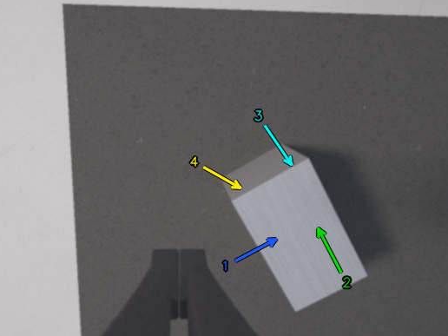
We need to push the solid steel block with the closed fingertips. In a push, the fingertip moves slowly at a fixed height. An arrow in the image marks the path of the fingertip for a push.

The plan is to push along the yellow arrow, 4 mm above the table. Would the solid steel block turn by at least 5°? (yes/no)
no
